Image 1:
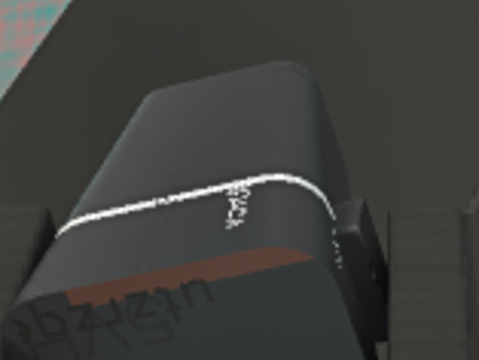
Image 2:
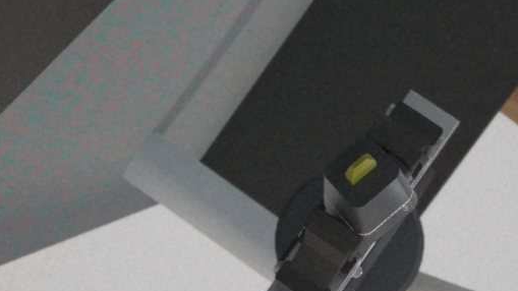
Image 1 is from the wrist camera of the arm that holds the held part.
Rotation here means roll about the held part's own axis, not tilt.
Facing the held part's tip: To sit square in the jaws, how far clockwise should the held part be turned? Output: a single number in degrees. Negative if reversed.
-15

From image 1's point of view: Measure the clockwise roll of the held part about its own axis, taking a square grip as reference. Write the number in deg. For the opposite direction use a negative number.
-15
